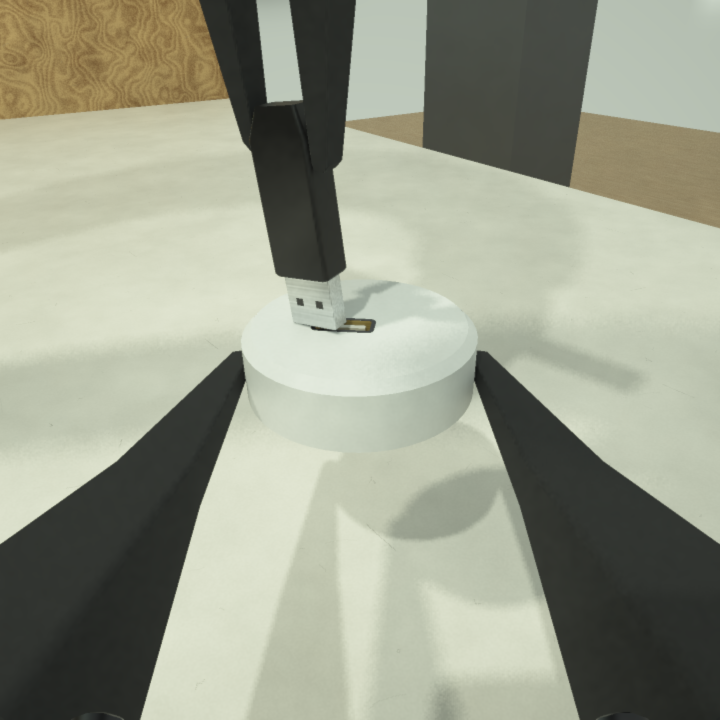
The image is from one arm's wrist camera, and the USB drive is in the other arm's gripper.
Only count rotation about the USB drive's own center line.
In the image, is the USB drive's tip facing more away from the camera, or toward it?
Away
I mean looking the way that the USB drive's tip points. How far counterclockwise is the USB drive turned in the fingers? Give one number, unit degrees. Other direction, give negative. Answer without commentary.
9
